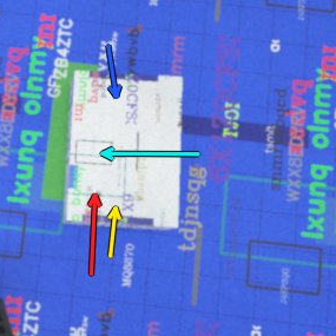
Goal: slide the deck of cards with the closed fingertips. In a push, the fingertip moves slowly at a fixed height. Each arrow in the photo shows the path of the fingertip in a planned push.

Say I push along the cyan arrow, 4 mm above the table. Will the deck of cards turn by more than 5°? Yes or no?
No
